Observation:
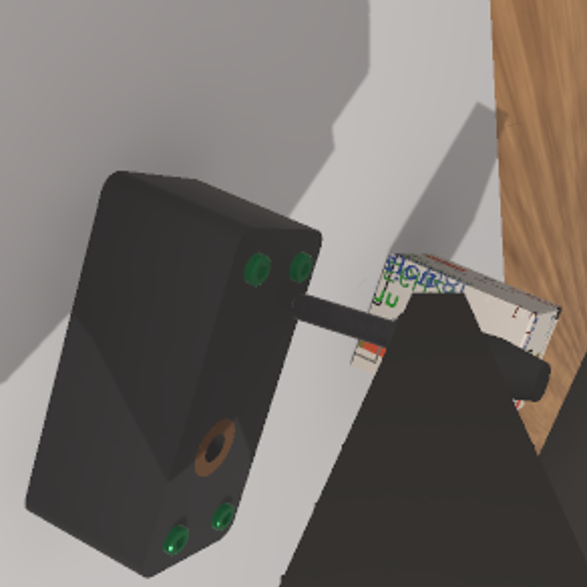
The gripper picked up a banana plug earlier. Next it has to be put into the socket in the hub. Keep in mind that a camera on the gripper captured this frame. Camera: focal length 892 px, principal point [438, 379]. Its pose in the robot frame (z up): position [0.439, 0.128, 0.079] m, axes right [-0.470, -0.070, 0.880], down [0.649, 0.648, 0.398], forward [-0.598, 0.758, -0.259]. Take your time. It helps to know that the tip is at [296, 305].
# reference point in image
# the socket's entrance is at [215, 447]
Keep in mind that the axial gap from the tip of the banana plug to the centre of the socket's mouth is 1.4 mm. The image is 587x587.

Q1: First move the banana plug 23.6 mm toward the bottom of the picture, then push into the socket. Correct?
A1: Not yet. Swing the banana plug's rear end 5° toward the bottom of the picture and 10° away from the viewer, pivoting on its tip. Then make that move, and slide it straight in.
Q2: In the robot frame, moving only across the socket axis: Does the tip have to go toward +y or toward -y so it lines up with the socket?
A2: +y
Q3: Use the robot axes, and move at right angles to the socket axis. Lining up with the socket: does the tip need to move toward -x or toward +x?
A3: +x
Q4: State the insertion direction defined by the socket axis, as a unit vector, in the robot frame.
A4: [0.00, 0.00, -1.00]
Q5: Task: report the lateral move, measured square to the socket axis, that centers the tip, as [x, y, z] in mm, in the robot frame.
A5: [19.8, 12.8, 0.0]
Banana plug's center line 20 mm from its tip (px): [414, 342]
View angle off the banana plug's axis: 56°
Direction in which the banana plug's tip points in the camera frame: [-0.87, -0.29, 0.41]
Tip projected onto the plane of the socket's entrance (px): [288, 301]
